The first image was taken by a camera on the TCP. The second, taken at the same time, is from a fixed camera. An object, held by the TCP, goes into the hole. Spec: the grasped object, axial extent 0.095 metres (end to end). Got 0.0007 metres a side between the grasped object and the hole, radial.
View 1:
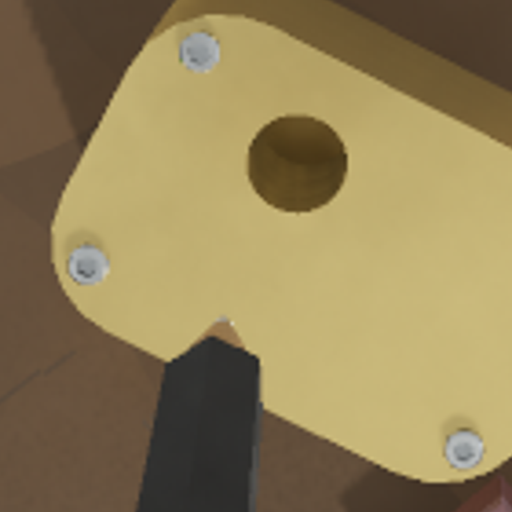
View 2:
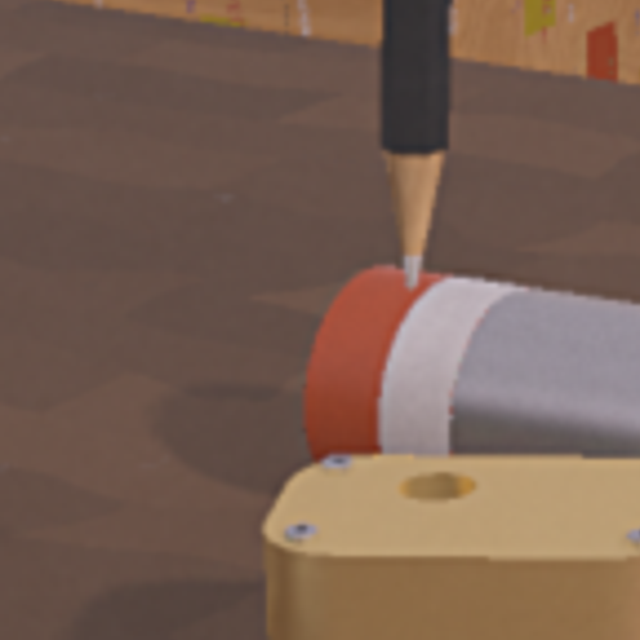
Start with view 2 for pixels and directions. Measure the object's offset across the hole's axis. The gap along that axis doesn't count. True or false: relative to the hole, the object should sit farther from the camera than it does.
True
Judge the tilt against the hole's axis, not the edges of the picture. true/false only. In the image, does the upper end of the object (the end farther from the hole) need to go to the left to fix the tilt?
true
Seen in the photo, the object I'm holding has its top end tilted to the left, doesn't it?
No
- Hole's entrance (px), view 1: [297, 163]
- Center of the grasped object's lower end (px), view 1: [223, 320]
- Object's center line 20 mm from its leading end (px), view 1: [213, 394]
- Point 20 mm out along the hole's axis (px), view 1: [285, 213]
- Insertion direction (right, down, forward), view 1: [-0.07, -0.12, 0.99]
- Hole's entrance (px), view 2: [437, 486]
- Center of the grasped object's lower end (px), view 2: [411, 287]
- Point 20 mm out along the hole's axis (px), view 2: [433, 337]
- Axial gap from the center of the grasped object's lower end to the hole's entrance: 30 mm
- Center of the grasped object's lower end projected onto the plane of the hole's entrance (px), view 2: [417, 511]
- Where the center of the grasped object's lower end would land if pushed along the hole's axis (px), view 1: [248, 235]
